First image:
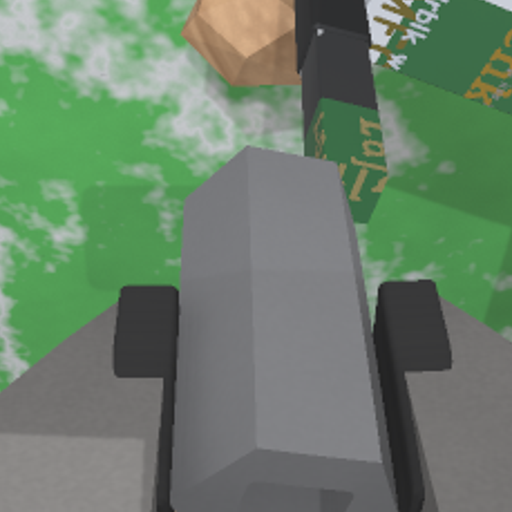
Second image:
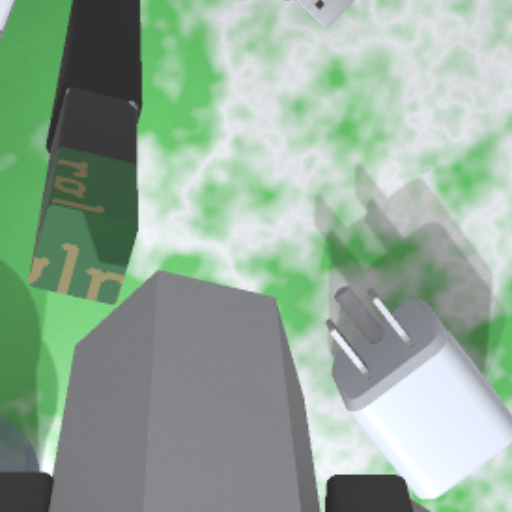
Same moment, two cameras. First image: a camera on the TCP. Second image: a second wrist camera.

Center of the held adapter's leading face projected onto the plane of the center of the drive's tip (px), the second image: (185, 307)

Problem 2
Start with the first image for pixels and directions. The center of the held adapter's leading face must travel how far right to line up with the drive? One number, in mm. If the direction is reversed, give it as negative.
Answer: +10

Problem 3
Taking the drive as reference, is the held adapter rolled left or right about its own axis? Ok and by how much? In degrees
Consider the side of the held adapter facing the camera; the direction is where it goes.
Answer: Left, 1.0°
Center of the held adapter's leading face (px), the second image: (190, 370)
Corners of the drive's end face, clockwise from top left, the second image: (49, 203), (139, 224), (116, 305), (26, 285)
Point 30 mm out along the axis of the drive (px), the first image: (358, 354)

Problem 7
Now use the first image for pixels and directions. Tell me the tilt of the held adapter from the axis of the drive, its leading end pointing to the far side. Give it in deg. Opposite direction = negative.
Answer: +1.1

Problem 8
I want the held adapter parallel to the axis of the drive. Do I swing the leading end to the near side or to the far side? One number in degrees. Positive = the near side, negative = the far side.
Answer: +1.1
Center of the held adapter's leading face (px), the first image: (271, 213)
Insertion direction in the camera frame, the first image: [0.08, -0.55, 0.83]

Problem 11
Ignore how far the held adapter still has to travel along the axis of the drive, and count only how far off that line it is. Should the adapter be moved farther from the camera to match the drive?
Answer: Yes
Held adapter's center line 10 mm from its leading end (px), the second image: (189, 436)
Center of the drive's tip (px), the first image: (346, 193)
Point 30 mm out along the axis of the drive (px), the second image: (68, 430)
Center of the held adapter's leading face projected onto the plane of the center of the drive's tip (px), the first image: (272, 157)
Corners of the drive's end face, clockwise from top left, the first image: (324, 159), (389, 174), (367, 224), (304, 211)

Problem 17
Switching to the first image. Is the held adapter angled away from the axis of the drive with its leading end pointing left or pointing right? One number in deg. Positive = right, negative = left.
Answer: -3.0

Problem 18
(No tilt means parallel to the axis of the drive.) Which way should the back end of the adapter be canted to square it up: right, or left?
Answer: It should be canted left.
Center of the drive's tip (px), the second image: (83, 255)

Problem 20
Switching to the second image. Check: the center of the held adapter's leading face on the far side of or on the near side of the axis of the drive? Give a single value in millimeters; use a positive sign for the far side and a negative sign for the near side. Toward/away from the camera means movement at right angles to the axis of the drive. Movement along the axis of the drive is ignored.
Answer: +6

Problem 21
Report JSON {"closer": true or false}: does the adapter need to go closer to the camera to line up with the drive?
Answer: {"closer": true}
